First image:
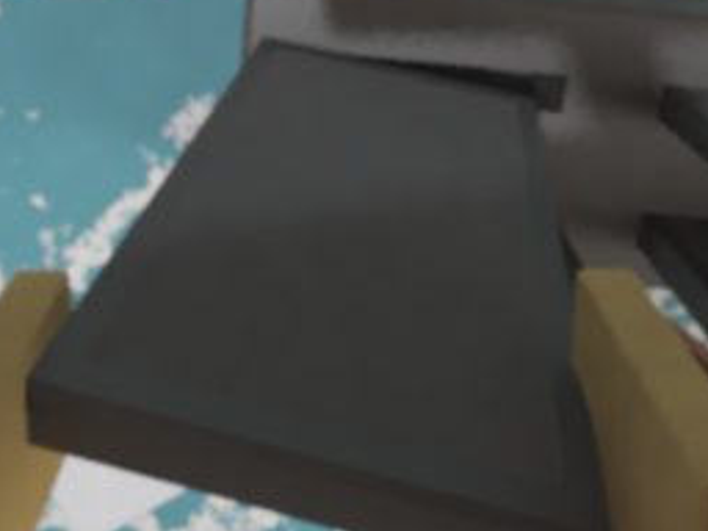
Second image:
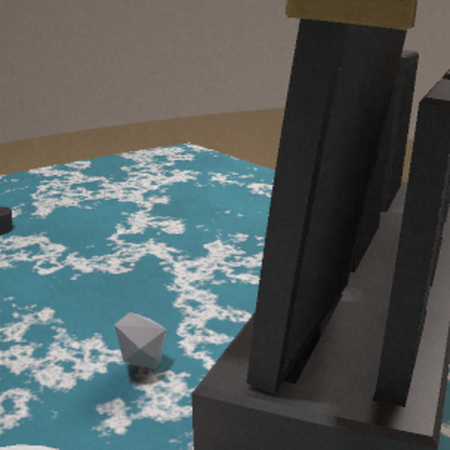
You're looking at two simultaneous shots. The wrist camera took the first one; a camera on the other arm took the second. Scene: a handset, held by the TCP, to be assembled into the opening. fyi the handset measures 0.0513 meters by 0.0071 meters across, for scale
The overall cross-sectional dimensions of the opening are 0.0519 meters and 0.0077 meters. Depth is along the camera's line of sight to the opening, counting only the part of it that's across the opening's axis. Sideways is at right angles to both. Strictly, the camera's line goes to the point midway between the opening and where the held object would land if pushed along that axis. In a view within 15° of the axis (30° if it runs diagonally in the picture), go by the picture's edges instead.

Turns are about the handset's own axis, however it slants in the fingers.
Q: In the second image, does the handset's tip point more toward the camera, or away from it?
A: away
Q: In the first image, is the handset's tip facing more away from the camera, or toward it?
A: away
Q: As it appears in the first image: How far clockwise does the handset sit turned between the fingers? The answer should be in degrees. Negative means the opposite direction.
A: 10.7
